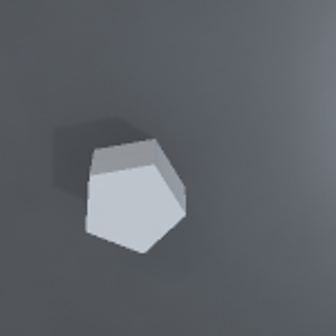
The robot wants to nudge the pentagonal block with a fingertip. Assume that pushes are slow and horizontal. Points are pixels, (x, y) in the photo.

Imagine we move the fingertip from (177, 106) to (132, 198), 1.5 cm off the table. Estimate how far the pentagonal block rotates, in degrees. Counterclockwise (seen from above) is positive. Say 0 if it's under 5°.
0

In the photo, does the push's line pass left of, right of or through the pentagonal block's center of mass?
Through it

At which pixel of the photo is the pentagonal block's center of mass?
(133, 195)
